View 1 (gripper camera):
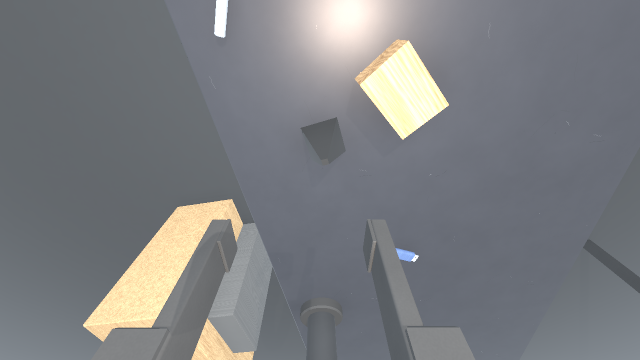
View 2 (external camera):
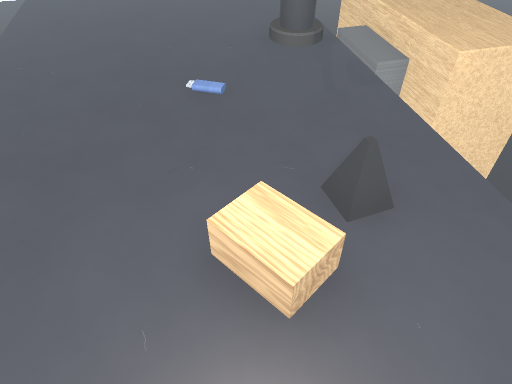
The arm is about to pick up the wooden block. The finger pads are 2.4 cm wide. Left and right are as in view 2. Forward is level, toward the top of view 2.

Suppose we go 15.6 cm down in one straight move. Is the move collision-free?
Yes
